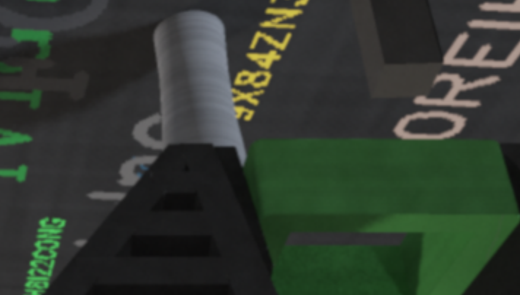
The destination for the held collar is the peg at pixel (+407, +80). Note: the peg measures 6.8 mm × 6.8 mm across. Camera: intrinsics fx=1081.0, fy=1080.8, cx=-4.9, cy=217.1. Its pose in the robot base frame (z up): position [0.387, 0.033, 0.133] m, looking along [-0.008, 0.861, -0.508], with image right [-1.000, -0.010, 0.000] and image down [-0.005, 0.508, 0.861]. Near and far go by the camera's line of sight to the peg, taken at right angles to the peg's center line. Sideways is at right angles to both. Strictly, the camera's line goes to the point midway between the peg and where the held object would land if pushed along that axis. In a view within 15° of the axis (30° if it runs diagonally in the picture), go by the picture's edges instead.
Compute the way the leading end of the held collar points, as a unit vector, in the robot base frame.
[0.00, 0.02, -1.00]
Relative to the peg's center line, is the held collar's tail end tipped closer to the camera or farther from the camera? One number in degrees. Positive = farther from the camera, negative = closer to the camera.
-1
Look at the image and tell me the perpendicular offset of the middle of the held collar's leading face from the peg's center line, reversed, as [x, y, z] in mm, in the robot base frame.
[-11.8, 3.1, 0.0]
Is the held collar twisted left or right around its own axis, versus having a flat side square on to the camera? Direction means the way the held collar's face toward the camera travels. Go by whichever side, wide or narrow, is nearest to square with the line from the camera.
right
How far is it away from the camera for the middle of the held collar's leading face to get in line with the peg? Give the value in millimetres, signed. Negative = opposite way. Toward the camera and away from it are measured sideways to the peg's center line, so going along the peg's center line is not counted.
+7.6
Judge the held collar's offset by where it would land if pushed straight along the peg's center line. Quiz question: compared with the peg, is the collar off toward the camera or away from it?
Toward it
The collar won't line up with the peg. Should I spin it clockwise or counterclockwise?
Spin it 3° counterclockwise.
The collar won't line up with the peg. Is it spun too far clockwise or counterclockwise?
It's spun 3° too far clockwise.
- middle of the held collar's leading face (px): (342, 203)
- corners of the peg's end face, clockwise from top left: (385, 63), (444, 61), (427, 96), (371, 98)
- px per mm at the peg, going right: 9.0
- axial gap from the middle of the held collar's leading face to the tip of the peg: 19.3 mm
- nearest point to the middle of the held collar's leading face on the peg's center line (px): (440, 218)
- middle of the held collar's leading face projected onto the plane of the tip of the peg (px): (315, 63)
